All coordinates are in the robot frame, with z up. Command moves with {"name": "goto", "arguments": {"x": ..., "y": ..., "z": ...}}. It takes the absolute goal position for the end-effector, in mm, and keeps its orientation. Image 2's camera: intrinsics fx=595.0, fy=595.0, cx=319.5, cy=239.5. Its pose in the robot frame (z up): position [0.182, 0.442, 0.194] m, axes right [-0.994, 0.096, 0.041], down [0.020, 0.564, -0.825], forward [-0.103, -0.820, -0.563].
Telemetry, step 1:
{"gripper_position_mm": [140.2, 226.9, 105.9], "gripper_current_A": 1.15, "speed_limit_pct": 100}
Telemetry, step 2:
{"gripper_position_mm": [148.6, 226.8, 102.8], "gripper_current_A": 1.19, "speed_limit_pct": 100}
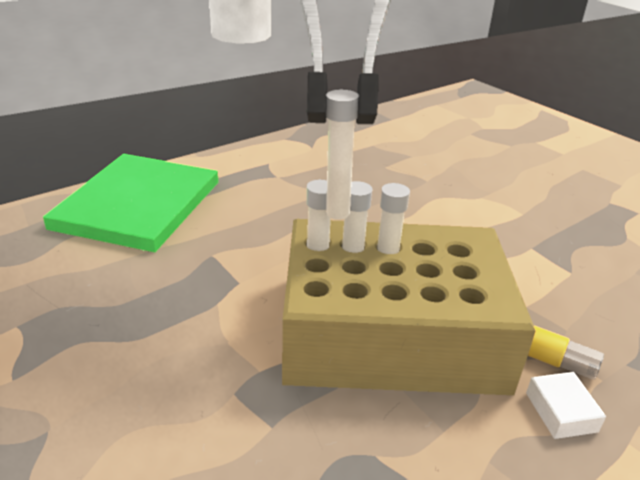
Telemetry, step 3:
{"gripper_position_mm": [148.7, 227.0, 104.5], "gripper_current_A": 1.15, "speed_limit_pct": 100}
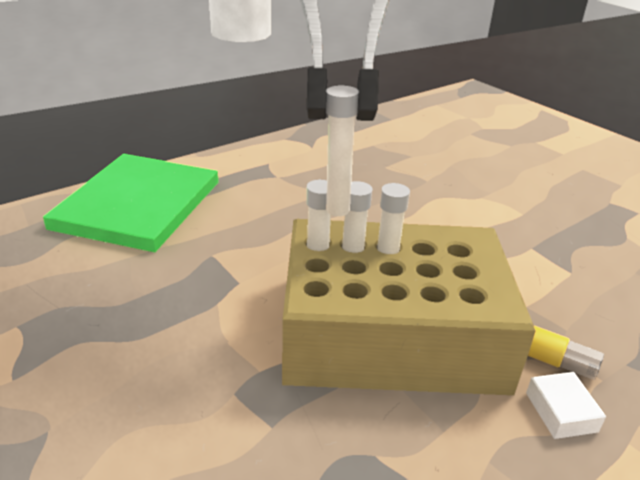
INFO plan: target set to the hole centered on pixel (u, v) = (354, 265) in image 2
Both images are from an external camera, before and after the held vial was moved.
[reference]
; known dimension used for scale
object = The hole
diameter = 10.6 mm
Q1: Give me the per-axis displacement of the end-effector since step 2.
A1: [0.1, 0.2, 1.7]

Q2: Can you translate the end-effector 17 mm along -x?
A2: {"name": "goto", "arguments": {"x": 131.7, "y": 227.0, "z": 104.5}}
